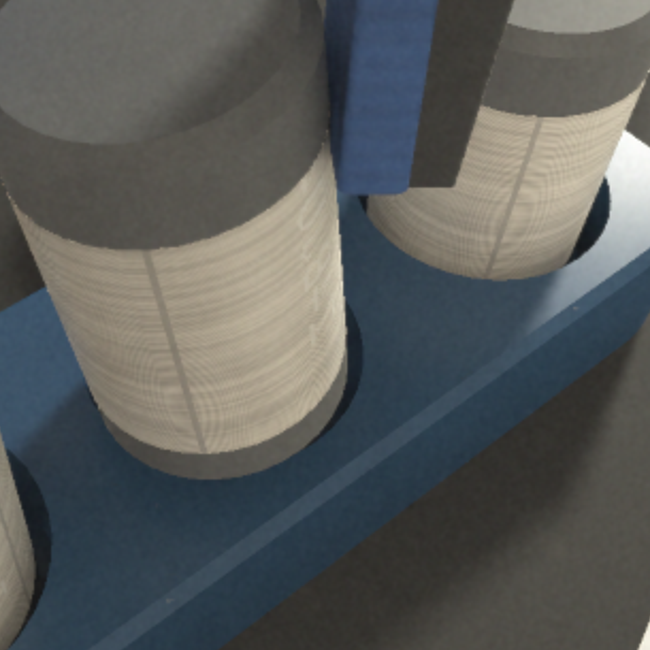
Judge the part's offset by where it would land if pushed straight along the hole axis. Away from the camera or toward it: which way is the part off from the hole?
toward

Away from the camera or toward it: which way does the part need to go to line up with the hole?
away

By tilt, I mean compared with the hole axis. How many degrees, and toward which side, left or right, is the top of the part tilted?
9 degrees, left
